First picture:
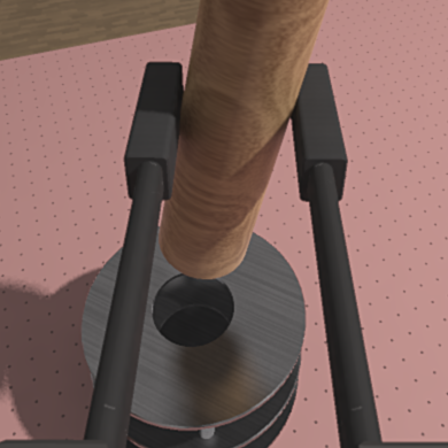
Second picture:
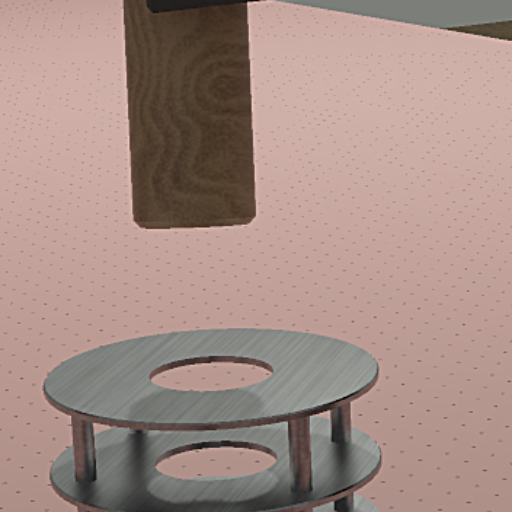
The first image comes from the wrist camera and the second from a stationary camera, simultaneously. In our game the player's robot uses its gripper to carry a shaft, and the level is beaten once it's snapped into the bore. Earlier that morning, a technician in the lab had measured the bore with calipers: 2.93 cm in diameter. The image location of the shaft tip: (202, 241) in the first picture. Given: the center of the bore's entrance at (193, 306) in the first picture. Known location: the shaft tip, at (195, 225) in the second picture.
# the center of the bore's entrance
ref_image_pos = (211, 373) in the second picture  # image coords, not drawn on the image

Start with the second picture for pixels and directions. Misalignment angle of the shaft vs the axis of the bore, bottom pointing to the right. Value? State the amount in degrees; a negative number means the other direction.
-1
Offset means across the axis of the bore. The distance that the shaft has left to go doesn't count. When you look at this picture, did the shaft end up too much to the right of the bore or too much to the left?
left
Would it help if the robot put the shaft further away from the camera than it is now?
No
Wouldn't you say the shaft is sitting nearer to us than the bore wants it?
No
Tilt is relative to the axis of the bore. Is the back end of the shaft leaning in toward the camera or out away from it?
away
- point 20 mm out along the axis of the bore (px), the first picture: (191, 273)
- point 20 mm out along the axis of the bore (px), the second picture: (206, 290)
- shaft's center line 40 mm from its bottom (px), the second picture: (187, 53)
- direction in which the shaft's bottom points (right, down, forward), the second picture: [0.04, 1.00, 0.08]
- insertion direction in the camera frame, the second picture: [0.03, 0.97, 0.25]
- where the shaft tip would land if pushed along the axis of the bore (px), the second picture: (202, 369)
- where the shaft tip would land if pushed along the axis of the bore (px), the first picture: (204, 303)
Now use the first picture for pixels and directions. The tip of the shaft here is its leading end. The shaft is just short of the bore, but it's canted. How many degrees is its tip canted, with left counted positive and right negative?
+10°
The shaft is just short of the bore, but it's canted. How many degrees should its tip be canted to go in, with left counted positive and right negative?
-10°
